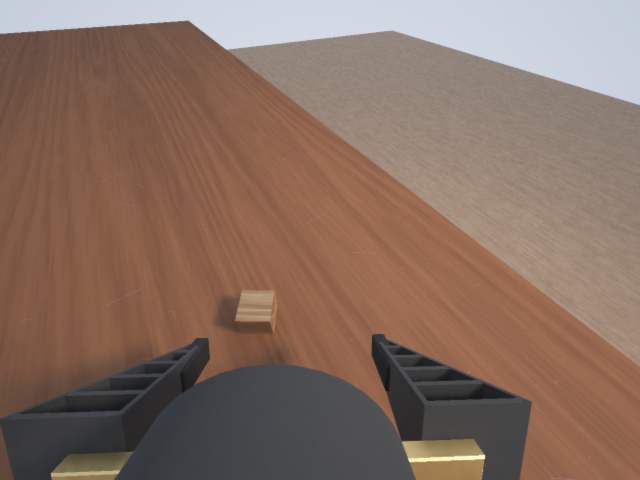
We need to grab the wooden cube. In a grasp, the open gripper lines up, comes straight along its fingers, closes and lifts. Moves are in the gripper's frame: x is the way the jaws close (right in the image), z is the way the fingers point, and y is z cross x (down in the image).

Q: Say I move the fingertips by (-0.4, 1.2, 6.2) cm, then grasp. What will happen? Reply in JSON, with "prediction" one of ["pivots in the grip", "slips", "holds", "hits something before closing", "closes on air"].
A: {"prediction": "holds"}

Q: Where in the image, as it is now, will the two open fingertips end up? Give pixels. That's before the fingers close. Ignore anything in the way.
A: (236, 315) and (346, 313)

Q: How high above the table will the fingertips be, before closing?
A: 1.0 cm

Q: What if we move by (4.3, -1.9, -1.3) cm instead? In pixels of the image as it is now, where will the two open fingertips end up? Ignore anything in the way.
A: (291, 325) and (470, 321)

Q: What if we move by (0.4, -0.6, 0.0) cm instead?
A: (216, 336) and (379, 333)

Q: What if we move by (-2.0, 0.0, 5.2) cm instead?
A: (209, 306) and (326, 304)

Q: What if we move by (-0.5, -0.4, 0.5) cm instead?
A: (203, 336) and (361, 333)

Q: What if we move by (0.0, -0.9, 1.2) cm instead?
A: (216, 321) and (367, 319)

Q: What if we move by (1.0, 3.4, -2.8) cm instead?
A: (214, 459) and (406, 452)

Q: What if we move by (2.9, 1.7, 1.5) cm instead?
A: (272, 359) and (412, 355)
